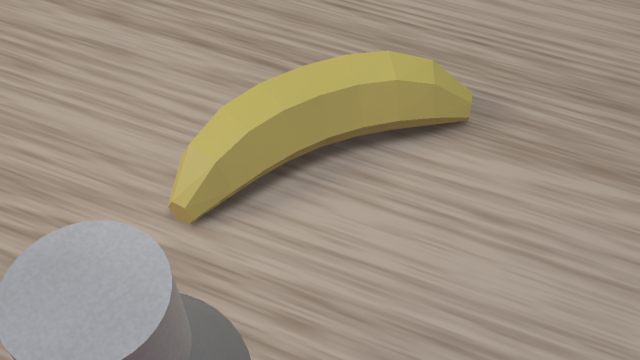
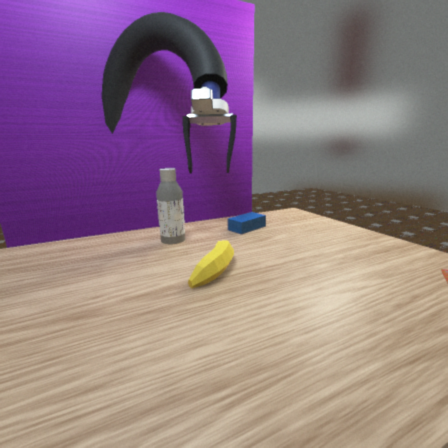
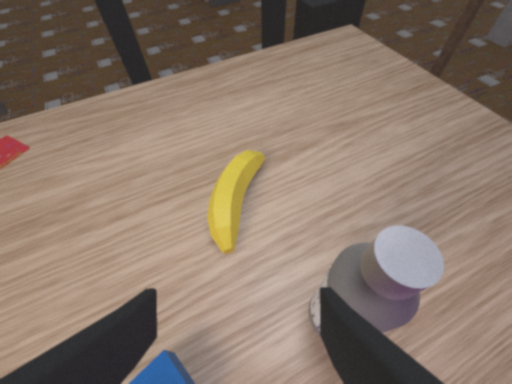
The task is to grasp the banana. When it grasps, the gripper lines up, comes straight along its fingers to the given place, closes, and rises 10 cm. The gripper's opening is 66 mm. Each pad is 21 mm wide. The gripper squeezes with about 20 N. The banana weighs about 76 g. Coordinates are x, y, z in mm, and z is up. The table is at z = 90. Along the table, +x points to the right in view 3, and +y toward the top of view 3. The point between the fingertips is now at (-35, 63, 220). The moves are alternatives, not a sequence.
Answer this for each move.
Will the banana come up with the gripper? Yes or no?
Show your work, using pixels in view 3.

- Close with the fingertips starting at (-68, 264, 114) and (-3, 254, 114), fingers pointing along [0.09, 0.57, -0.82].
Open fingertips: (224, 146) and (279, 151)
Their height above the table: 24 mm
Way in: clear.
The fingers overlap it by 12 mm from their tips.
They meet a corner or a slope.
That's too steep for friction to hold.
Answer: No

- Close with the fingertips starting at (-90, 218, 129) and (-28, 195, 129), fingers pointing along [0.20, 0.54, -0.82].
Open fingertips: (198, 167) and (257, 184)
Their height above the table: 39 mm
Way in: clear.
Between the pads: nothing. They close 3 mm short of it.
Answer: No

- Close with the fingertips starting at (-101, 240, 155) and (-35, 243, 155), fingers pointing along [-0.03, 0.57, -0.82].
Open fingertips: (184, 134) and (249, 130)
Their height above the table: 65 mm
Way in: clear.
Between the pads: nothing. They close 51 mm to the side of it.
Answer: No
